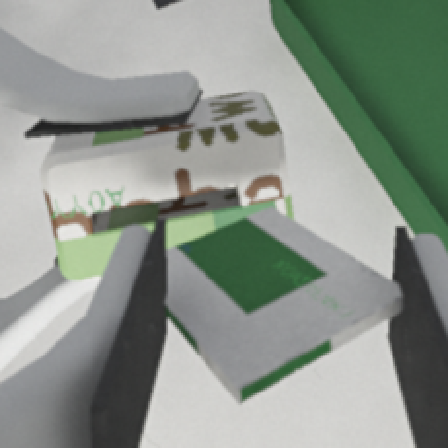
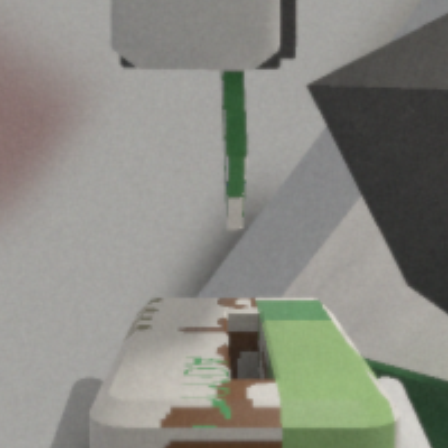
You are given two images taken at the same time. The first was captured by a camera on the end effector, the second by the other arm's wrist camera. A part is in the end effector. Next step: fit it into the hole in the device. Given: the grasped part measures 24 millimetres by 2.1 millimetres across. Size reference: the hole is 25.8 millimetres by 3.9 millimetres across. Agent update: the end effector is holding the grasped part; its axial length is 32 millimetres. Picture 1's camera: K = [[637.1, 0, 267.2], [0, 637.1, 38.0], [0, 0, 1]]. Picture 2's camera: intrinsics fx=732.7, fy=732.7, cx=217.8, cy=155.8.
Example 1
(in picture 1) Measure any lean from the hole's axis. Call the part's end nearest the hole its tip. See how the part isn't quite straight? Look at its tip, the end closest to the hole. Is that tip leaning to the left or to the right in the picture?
Left
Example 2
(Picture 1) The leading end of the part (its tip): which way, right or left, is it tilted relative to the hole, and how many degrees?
Left, 23.0°
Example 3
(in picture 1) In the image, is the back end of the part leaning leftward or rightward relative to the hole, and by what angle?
Rightward, 23.0°
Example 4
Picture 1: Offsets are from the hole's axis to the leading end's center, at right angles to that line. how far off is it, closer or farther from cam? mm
closer, 2 mm
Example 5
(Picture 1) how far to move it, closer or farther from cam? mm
farther, 2 mm
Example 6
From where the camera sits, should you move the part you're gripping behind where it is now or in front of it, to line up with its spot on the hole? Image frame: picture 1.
Behind
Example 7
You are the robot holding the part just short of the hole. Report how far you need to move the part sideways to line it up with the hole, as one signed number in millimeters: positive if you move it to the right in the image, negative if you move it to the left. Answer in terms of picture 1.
-6 mm
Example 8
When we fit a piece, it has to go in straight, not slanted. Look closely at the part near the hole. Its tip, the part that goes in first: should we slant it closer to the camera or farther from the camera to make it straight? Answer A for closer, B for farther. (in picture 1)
A
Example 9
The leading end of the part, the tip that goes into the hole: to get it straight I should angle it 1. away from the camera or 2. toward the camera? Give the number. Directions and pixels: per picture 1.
2
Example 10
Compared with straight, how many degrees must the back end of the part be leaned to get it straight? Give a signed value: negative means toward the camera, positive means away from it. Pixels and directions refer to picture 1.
+4.9°
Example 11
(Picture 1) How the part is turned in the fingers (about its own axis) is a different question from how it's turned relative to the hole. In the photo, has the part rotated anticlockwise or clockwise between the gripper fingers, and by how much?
It has rotated 10.9° anticlockwise between the fingers.
